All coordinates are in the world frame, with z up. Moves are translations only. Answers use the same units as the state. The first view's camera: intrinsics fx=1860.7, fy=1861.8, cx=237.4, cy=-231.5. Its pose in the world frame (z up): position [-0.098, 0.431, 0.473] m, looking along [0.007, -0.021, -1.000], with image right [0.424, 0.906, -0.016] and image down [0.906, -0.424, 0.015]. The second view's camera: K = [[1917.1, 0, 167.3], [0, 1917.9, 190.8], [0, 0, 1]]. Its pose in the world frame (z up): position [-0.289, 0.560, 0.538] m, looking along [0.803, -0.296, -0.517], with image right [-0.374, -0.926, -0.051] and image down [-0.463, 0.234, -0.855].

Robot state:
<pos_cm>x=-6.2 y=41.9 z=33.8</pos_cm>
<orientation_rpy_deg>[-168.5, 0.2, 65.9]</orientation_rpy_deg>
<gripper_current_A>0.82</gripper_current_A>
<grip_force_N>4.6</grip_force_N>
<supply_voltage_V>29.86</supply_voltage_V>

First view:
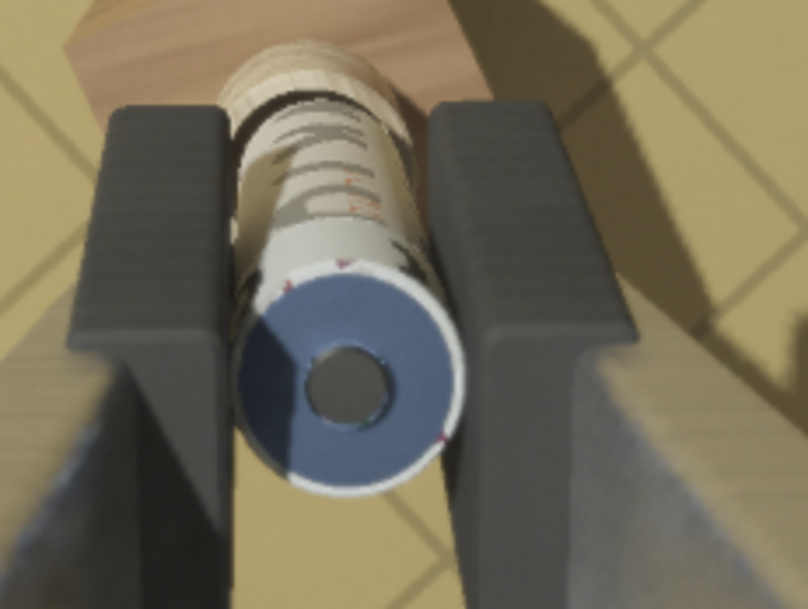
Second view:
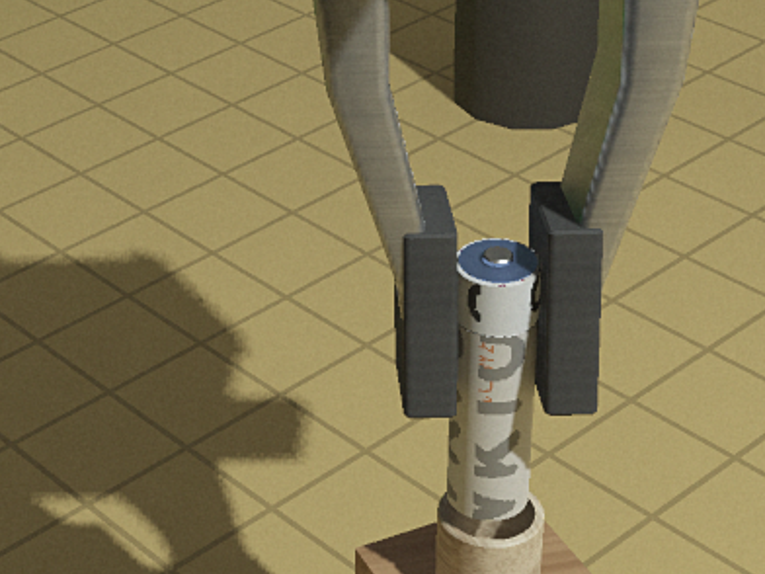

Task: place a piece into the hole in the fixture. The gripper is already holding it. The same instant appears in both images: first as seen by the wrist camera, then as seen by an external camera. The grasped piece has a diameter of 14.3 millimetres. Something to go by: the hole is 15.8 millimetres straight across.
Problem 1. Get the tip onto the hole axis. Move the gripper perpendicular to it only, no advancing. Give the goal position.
x=-6.2 y=41.8 z=33.8
